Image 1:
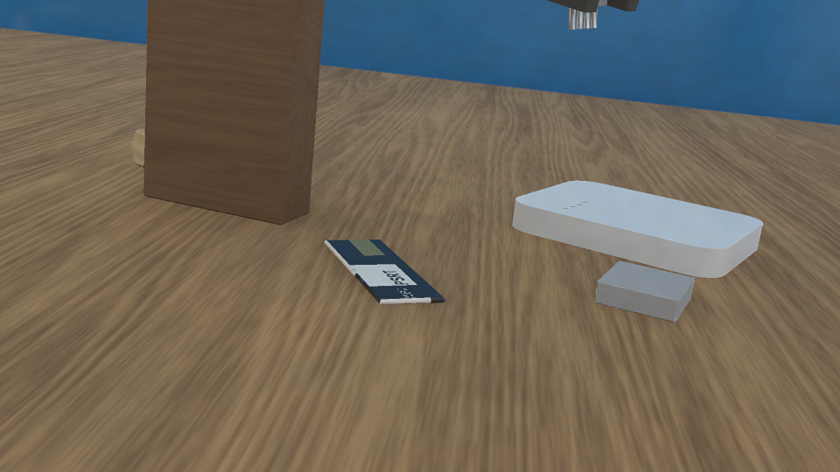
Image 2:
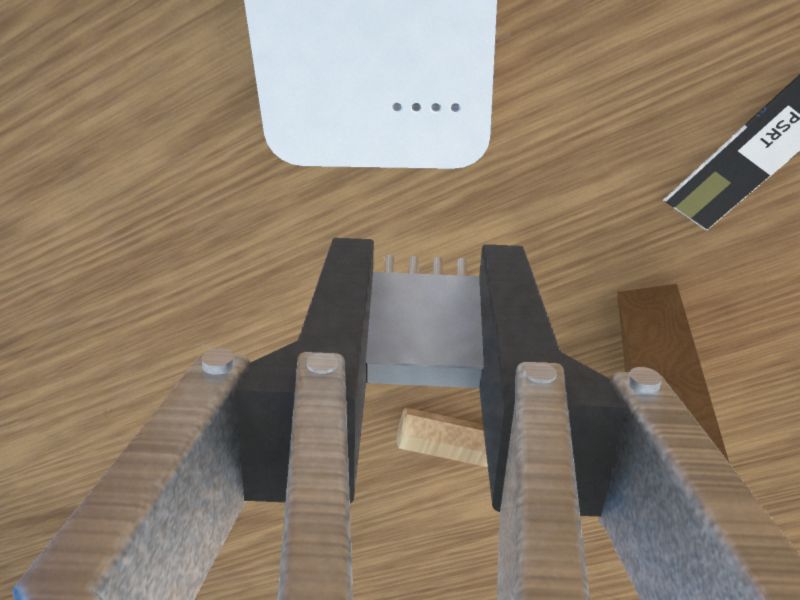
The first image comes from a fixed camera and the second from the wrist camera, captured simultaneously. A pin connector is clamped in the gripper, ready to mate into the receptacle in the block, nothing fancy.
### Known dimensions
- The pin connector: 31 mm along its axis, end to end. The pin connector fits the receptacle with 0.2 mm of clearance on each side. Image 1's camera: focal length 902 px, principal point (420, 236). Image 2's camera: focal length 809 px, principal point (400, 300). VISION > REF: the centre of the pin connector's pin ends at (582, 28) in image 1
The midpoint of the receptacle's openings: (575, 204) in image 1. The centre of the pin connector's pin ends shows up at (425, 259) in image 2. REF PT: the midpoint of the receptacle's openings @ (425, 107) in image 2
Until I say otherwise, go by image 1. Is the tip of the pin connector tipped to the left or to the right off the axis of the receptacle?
right
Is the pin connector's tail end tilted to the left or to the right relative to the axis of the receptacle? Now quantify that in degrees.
left, 6°
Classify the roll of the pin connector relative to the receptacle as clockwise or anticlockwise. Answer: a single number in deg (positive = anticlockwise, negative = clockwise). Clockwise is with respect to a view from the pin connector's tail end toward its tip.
-4
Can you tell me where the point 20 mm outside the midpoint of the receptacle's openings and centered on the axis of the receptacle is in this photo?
(584, 146)
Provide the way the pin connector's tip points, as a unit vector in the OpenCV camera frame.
[0.00, 0.97, 0.25]
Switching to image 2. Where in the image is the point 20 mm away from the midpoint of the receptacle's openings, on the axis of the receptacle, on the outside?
(421, 145)
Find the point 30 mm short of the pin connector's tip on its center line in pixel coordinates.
(424, 370)
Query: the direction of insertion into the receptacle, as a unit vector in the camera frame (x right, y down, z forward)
[0.08, -0.64, 0.76]
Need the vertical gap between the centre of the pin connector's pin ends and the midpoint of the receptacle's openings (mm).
58.0 mm
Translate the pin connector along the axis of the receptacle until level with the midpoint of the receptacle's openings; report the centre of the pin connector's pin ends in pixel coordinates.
(437, 127)
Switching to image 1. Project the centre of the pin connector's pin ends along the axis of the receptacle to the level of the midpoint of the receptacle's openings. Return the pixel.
(556, 202)
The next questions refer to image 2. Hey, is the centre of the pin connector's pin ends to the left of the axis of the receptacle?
no
